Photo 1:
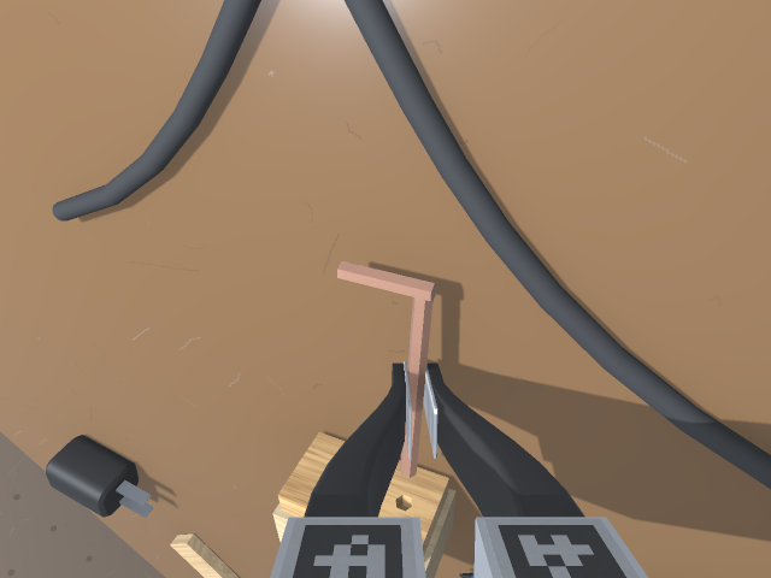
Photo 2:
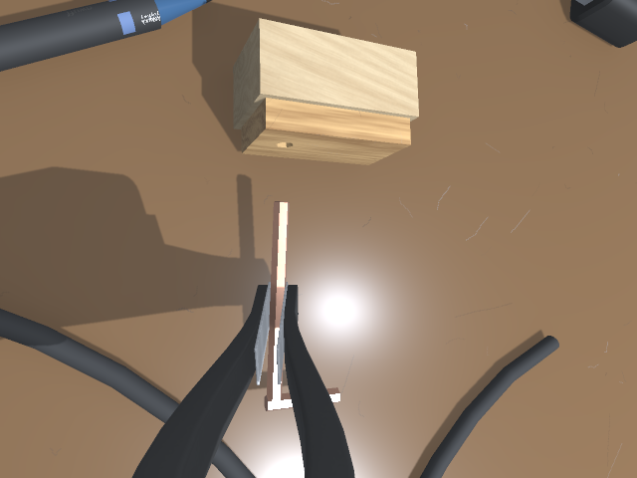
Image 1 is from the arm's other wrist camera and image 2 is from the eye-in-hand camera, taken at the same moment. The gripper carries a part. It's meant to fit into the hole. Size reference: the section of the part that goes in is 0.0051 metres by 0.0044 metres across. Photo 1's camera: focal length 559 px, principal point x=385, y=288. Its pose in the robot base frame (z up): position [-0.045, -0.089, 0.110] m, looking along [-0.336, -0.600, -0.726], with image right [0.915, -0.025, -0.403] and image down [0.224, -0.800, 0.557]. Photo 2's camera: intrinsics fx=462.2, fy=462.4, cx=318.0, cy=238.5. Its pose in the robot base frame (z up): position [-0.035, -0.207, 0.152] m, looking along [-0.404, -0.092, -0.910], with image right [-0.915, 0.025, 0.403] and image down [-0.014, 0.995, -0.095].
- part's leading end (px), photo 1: x=408, y=472
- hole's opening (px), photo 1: x=404, y=502
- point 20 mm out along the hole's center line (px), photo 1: x=403, y=464
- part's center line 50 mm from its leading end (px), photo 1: x=419, y=334
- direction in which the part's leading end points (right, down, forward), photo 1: [-0.04, 0.86, 0.51]
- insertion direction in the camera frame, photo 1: [0.03, 0.80, 0.60]
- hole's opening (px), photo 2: x=284, y=145
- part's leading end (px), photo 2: x=281, y=201
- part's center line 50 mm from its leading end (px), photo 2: x=275, y=361
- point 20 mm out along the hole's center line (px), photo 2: x=285, y=207
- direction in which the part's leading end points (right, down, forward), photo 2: [0.04, -1.00, -0.02]
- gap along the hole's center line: 19 mm
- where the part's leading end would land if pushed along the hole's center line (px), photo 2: x=280, y=143
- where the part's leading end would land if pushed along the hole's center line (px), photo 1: x=408, y=507
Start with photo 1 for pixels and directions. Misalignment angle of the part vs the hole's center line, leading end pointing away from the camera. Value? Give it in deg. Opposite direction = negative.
-6
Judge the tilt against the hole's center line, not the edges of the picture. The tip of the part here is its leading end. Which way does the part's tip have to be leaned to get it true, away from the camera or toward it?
Away
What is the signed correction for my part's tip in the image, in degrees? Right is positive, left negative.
4°
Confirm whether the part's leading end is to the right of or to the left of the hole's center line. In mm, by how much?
right, 1 mm
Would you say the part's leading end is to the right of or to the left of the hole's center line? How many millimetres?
right, 1 mm
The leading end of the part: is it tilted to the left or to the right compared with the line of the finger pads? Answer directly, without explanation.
left
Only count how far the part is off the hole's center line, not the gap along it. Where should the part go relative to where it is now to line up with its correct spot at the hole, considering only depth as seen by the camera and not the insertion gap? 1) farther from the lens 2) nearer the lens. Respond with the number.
1
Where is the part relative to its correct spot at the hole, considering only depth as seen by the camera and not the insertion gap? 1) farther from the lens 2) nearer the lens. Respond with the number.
2
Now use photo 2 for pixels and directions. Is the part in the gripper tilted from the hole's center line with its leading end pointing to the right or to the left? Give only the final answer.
right
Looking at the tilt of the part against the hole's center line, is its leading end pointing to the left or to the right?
right
